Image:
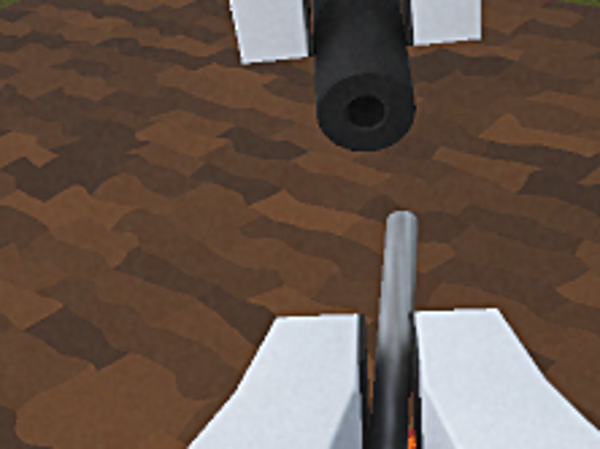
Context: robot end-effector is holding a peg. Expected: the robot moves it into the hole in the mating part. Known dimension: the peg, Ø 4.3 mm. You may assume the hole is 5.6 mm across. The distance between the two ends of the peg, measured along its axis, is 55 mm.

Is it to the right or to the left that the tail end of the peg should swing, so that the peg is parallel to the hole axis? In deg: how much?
7 deg right

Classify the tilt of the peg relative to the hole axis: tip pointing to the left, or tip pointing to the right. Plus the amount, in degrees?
7 deg right

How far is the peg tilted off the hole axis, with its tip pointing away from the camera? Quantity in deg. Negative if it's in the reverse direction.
0

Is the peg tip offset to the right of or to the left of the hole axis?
right

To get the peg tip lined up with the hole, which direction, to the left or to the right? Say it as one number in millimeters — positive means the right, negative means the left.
-3

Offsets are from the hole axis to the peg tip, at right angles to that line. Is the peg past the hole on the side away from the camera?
Yes

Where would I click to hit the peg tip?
(402, 222)

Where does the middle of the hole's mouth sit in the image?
(366, 113)

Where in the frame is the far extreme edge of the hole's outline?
(367, 129)

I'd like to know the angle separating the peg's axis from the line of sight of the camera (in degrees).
41

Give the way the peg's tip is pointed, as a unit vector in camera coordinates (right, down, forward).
[0.08, -0.67, 0.74]

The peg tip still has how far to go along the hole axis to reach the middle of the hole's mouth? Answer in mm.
21 mm

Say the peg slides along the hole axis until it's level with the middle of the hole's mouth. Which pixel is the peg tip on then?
(391, 129)
